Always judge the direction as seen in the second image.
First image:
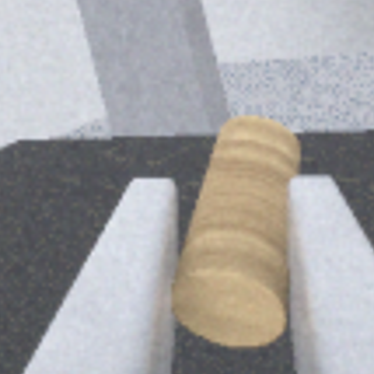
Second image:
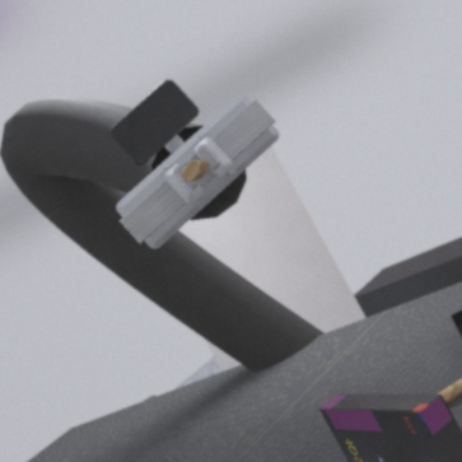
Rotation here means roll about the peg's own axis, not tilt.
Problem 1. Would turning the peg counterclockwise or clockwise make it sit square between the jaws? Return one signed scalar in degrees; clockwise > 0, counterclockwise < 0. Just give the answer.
16
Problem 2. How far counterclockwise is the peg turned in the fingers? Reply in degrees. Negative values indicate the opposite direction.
16
